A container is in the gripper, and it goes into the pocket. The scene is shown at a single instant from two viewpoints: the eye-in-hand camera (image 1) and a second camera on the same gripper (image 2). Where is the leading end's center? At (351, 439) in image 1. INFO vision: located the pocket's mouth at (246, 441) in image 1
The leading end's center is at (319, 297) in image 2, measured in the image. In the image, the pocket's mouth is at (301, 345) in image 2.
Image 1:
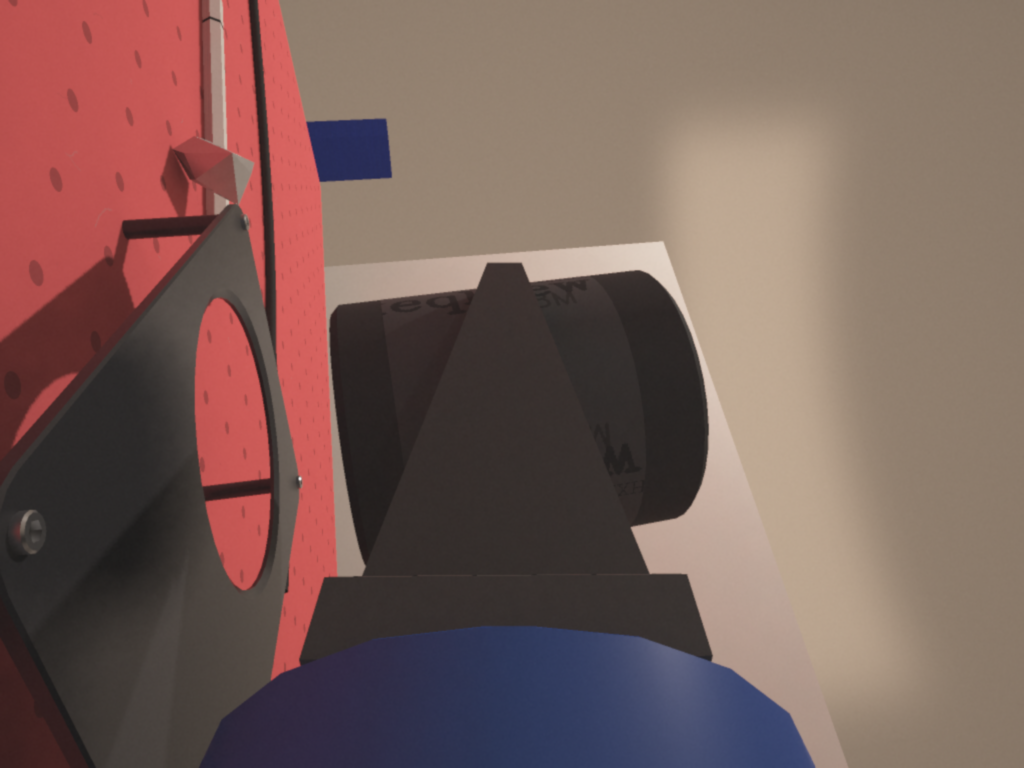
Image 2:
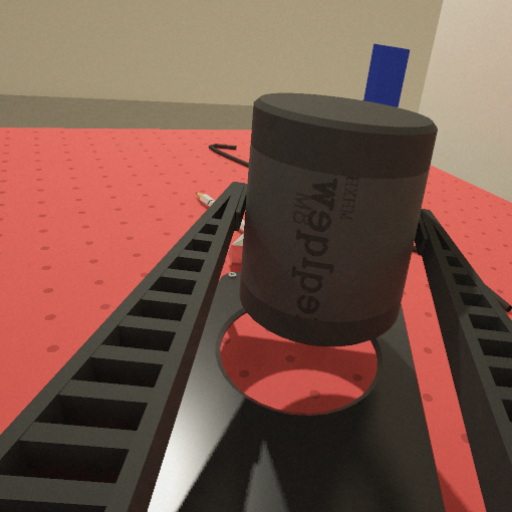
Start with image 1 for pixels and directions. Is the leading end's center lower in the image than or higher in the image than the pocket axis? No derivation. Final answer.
Lower
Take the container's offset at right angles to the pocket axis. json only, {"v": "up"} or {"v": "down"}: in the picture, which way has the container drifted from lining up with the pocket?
{"v": "down"}
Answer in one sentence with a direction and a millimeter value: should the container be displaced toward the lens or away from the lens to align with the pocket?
It should be displaced 4.8 mm toward the lens.
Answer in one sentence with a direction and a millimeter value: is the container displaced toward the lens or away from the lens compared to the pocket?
It is displaced 4.8 mm away from the lens.
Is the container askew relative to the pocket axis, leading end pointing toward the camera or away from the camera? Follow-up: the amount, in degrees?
Toward, 1°
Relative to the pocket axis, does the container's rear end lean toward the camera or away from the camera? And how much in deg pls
Away, 1°
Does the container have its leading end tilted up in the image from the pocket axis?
No
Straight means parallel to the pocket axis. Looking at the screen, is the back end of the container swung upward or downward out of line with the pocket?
upward
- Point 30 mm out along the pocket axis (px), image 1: (376, 426)
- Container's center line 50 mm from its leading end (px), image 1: (547, 409)
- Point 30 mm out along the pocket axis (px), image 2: (310, 286)
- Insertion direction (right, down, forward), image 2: [-0.16, 0.93, 0.34]
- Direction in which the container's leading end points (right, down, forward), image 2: [-0.14, 0.94, 0.31]
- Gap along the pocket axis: 23.4 mm
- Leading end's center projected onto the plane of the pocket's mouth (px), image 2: (311, 342)
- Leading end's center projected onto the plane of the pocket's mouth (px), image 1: (252, 450)
